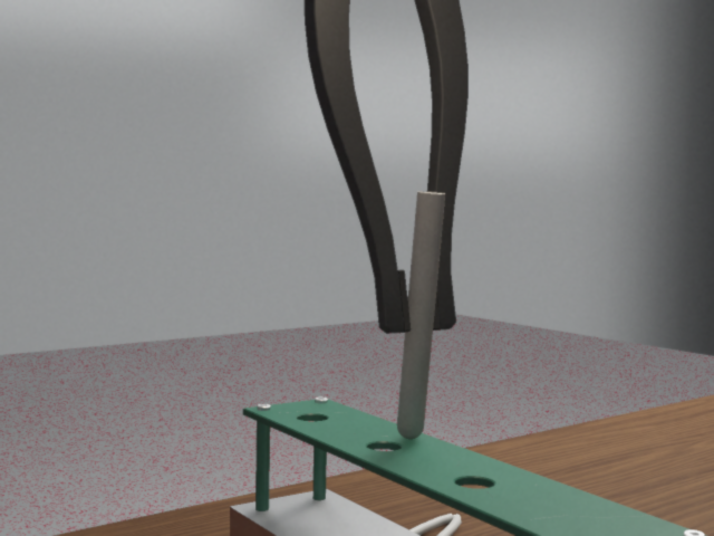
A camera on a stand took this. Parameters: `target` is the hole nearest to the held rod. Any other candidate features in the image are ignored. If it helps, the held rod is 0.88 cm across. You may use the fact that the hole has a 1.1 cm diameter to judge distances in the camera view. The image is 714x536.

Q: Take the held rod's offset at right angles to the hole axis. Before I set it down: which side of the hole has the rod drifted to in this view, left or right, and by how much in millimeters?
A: Right, 8 millimeters

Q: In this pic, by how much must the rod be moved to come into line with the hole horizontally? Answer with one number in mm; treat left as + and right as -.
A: +8 mm

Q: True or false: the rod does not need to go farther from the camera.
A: True

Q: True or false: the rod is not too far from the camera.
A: False

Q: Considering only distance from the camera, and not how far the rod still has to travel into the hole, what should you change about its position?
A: Move it closer to the camera

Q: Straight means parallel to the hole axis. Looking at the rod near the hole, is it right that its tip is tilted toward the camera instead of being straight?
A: No

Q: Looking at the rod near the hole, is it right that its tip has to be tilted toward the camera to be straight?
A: Yes

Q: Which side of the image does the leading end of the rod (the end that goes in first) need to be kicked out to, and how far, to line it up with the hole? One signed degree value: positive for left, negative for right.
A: -3°

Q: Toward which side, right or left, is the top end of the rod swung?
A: right
